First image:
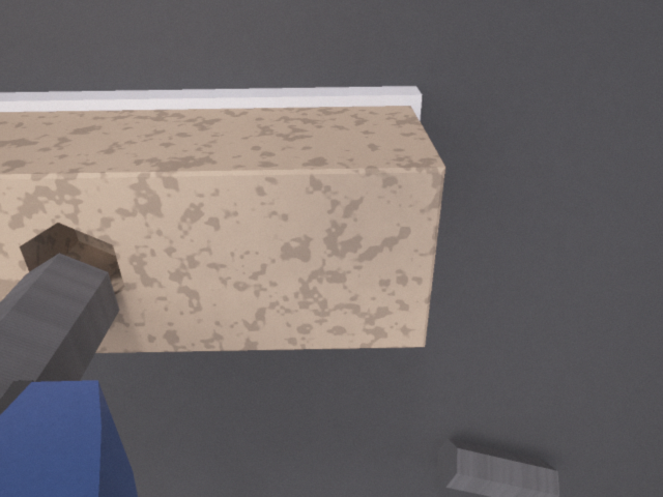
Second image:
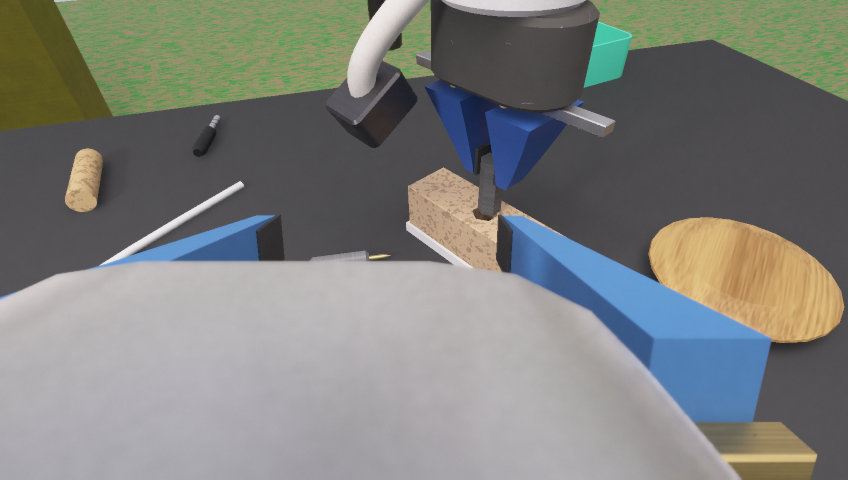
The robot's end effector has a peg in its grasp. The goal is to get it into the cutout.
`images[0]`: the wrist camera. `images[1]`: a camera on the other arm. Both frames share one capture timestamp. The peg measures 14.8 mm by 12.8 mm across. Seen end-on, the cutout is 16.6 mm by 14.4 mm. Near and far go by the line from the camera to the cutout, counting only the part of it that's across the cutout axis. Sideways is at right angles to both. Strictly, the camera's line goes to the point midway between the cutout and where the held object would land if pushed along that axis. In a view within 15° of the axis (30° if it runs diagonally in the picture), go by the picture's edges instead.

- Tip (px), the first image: (73, 292)
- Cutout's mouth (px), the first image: (73, 268)
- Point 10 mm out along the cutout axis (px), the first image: (42, 307)
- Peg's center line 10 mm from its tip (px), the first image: (43, 334)
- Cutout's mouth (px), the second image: (484, 213)
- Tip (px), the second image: (489, 208)
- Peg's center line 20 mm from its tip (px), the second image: (491, 182)
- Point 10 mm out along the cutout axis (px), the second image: (485, 200)
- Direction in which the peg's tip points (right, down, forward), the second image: [0.02, 0.75, 0.67]
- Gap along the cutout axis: 0.17 cm
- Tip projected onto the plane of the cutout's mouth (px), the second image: (488, 210)
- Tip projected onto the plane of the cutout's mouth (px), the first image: (78, 286)
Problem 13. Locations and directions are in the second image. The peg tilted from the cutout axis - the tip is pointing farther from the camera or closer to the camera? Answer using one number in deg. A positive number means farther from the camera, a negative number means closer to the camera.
0
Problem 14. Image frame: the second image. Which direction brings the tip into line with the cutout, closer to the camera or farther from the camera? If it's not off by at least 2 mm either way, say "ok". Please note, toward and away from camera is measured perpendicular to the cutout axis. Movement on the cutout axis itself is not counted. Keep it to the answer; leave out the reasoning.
Closer
